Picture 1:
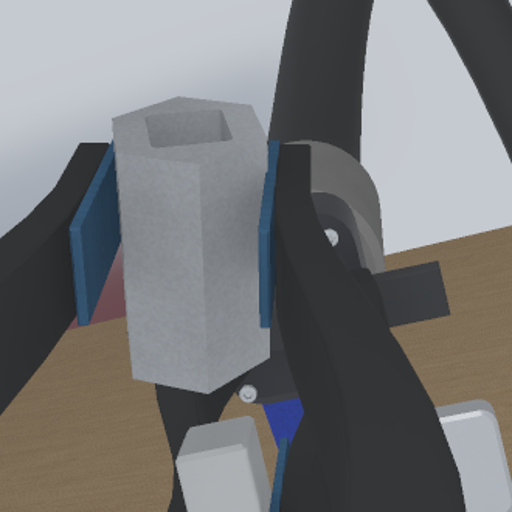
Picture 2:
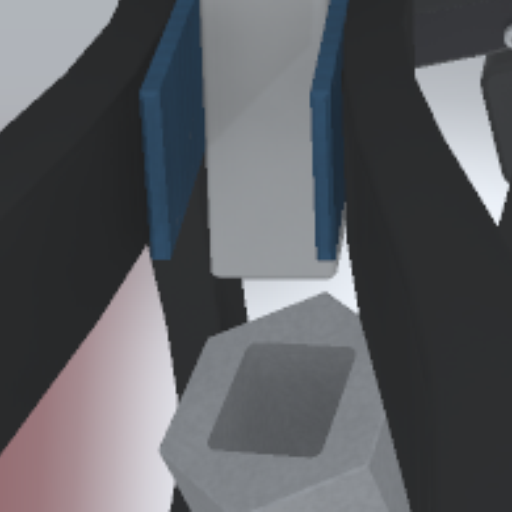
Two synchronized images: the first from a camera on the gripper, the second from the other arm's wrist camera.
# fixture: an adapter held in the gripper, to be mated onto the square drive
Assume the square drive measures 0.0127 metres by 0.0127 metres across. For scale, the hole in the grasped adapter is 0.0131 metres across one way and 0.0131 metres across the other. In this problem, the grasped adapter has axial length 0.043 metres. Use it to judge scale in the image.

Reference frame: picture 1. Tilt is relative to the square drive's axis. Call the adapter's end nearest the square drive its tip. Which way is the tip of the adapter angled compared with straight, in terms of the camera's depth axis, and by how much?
Away from the camera, 20°
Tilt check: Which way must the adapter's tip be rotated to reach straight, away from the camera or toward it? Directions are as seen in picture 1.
The tip must be rotated 20° toward the camera.
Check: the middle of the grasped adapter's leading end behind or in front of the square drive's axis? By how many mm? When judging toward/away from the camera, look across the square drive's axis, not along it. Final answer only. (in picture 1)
2.8 mm behind
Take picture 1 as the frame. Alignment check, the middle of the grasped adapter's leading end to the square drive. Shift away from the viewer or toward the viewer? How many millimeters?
2.8 mm toward
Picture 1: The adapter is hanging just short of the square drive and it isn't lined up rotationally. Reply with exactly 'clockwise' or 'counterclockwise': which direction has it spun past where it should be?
counterclockwise
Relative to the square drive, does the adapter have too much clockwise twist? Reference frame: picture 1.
No.
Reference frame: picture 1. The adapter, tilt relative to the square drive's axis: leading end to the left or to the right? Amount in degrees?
9° left
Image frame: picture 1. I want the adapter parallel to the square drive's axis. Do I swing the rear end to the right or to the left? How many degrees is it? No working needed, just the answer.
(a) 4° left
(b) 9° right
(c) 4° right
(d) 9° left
d
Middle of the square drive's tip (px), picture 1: (214, 435)
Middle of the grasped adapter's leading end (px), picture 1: (197, 344)
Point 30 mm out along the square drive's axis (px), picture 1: (175, 272)
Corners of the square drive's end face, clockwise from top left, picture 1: (190, 427), (248, 415), (241, 443), (178, 456)
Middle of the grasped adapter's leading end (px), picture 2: (282, 397)
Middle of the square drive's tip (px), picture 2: (282, 249)
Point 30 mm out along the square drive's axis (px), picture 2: (289, 496)
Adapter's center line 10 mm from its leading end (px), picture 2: (310, 456)
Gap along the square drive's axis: 15.5 mm
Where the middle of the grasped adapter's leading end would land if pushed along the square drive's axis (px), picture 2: (278, 265)
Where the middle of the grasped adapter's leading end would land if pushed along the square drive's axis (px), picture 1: (217, 427)
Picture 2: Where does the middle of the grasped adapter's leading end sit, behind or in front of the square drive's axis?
In front
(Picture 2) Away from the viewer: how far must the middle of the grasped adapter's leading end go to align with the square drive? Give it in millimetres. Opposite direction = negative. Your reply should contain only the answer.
2.9
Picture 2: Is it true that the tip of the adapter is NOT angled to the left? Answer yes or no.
no
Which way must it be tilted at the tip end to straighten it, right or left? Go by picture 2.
right
